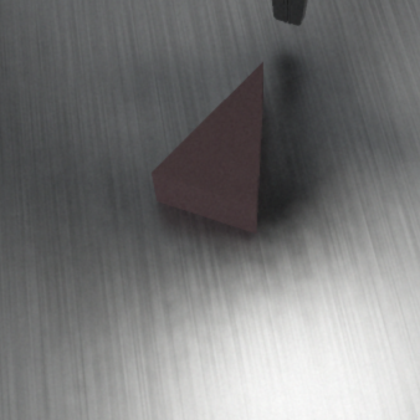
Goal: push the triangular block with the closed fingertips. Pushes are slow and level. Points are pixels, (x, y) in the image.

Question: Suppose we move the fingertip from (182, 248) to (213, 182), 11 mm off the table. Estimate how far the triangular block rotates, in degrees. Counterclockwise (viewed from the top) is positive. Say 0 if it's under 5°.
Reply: 0
